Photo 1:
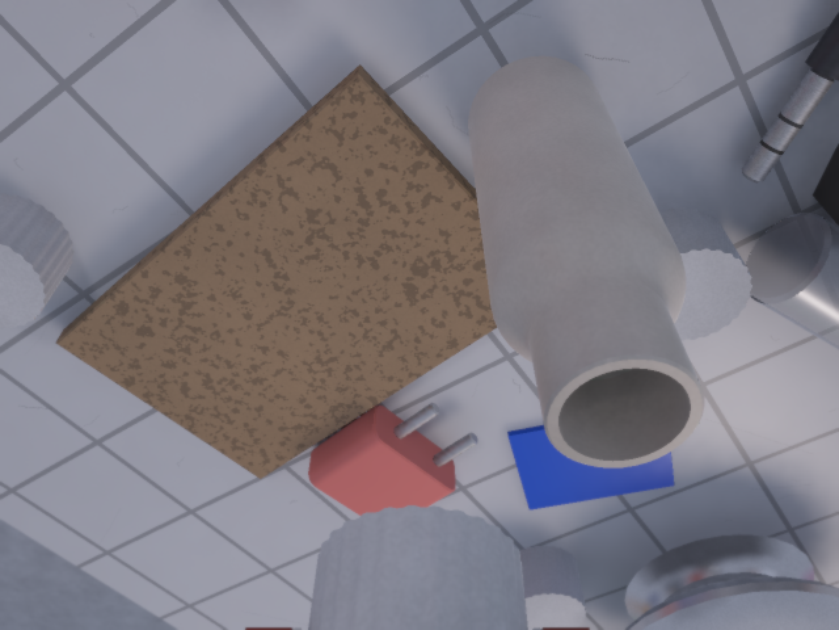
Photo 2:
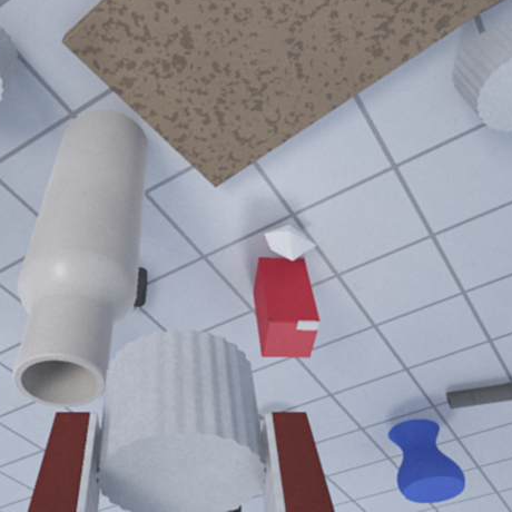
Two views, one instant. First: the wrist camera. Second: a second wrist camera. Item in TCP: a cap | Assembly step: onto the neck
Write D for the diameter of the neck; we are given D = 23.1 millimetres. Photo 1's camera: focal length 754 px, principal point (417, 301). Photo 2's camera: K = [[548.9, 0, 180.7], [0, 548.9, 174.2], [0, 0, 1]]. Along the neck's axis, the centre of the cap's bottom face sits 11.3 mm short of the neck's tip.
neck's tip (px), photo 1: (624, 417)
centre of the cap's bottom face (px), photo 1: (419, 566)
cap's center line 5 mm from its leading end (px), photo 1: (418, 597)
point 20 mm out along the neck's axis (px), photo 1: (659, 533)
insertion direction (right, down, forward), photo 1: [0.00, -0.60, 0.80]
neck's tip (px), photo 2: (59, 383)
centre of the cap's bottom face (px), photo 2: (179, 377)
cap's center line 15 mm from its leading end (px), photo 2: (181, 447)
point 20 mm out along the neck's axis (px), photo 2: (43, 466)
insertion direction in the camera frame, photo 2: [0.00, -0.60, 0.80]
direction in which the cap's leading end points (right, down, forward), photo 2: [-0.02, -0.56, 0.83]
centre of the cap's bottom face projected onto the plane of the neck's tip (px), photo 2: (179, 332)
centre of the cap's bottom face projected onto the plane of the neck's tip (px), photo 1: (419, 504)
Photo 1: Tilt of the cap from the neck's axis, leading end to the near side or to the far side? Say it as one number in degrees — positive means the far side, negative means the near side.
-2
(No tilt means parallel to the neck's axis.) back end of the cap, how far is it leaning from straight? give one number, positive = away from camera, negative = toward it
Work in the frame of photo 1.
+2°
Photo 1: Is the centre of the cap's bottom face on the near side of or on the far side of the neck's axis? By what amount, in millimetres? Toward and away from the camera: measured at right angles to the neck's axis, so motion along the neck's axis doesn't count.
15 mm to the far side
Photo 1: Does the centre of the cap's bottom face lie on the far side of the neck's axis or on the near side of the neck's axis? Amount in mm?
15 mm to the far side
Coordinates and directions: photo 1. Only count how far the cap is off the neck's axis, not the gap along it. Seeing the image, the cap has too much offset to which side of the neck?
The left
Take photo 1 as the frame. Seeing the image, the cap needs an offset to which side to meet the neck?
The right
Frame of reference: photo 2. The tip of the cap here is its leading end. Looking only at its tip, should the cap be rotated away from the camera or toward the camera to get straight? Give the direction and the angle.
Toward the camera, 3°
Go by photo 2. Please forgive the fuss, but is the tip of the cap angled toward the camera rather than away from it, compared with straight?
No
